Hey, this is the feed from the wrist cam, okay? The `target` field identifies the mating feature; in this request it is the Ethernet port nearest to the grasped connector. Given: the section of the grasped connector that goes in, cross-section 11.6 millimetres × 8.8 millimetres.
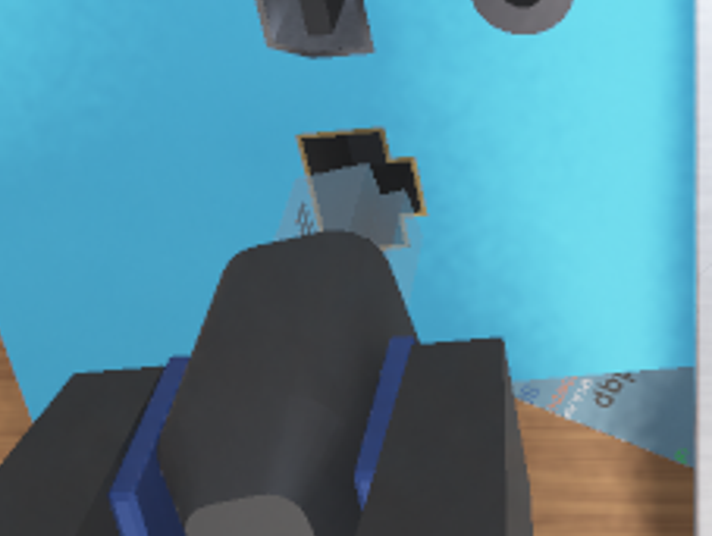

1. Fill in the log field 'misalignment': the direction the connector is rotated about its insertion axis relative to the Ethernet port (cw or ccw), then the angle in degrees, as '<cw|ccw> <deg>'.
ccw 8
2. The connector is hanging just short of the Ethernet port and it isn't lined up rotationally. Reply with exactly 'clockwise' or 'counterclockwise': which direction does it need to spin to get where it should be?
clockwise
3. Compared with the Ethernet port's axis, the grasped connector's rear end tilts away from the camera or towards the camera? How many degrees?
Towards, 1°
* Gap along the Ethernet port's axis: 7 mm
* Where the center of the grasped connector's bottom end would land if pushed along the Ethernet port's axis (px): x=366, y=180
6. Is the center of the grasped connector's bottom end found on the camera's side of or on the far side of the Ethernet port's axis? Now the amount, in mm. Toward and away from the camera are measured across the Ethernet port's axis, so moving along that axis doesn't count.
Camera's side, 2 mm
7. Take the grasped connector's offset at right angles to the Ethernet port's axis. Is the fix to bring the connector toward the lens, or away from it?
Away from the lens, 2 mm.
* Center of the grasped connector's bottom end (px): x=354, y=225
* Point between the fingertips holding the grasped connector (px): x=310, y=419
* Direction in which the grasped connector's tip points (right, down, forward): [-0.03, -0.51, 0.86]
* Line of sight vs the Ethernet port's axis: 33°
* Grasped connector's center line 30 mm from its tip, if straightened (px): x=292, y=446
